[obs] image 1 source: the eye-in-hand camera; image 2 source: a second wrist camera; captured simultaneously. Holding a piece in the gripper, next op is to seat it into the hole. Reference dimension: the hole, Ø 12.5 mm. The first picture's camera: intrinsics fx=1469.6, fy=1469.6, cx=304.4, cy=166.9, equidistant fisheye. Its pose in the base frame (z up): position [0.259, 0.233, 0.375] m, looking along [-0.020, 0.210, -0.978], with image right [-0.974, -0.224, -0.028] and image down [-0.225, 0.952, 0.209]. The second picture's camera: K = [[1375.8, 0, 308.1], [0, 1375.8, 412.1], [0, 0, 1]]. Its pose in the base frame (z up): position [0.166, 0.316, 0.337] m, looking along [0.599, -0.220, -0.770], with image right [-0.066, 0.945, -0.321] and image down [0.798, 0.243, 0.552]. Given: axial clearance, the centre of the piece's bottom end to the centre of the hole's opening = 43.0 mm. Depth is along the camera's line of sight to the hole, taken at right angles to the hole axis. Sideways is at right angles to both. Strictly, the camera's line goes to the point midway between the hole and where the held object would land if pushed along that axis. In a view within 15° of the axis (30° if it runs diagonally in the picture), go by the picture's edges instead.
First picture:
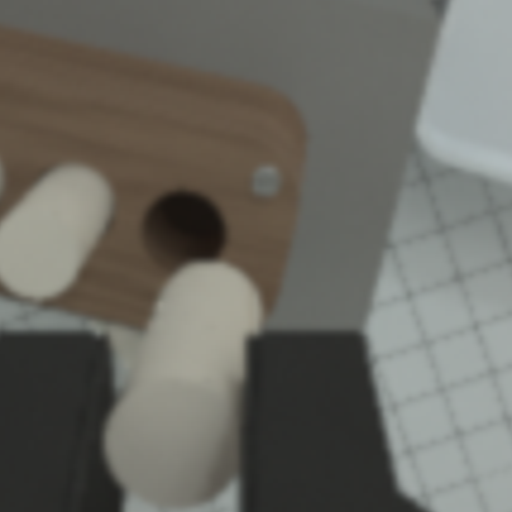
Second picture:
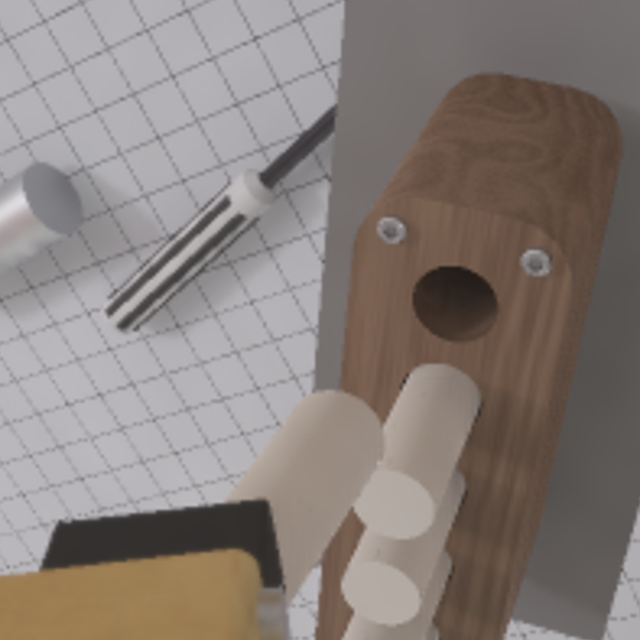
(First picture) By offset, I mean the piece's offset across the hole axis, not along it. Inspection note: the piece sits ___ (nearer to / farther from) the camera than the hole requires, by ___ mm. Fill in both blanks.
Nearer to, 5 mm
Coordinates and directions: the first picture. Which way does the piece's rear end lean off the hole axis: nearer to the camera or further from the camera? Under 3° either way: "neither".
nearer
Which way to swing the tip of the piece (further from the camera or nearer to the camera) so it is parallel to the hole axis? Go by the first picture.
nearer
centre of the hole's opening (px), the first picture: [183, 232]
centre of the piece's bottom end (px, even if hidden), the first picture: [210, 309]
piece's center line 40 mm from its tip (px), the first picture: [181, 417]
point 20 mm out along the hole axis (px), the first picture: [167, 271]
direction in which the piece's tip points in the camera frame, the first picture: [0.00, -0.14, 0.99]
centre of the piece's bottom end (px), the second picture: [341, 429]
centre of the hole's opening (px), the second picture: [455, 304]
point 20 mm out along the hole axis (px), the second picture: [418, 380]
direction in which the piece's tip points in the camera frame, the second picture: [0.39, -0.52, 0.76]
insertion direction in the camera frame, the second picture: [0.32, -0.55, 0.77]
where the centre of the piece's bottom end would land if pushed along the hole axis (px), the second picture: [435, 255]
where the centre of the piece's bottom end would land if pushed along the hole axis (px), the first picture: [237, 218]
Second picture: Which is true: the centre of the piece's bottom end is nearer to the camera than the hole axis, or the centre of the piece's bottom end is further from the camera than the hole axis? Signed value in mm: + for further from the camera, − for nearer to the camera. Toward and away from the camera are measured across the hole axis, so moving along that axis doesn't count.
-6
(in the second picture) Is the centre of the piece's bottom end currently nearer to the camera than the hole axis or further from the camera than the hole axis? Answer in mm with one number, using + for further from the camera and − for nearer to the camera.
-6
